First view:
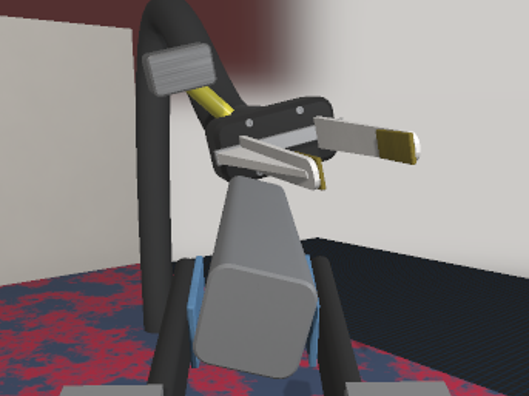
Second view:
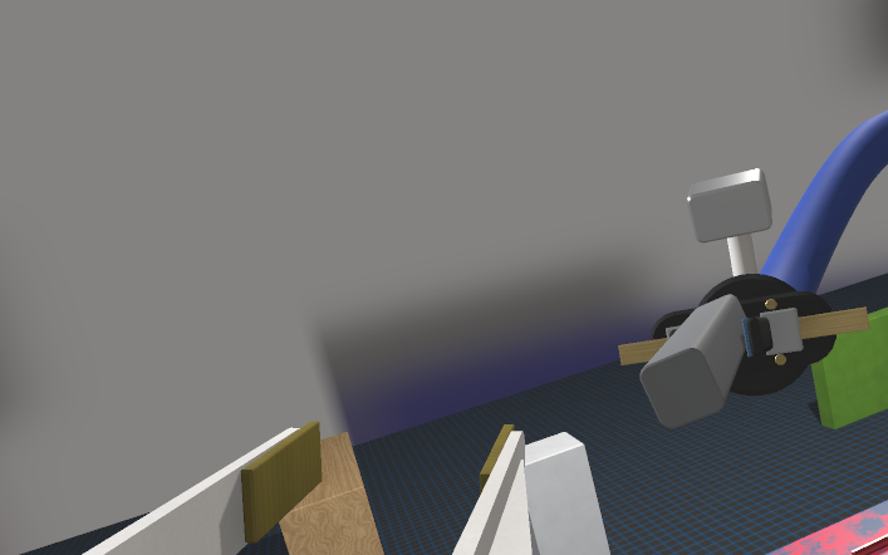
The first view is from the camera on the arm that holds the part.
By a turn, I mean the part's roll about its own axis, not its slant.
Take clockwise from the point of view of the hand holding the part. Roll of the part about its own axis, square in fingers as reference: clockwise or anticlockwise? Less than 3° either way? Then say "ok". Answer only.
Clockwise

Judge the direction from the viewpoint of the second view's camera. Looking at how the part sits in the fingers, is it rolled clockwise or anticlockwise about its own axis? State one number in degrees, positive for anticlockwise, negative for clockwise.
14

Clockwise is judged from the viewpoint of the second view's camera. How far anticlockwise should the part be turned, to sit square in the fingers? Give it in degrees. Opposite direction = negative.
-14
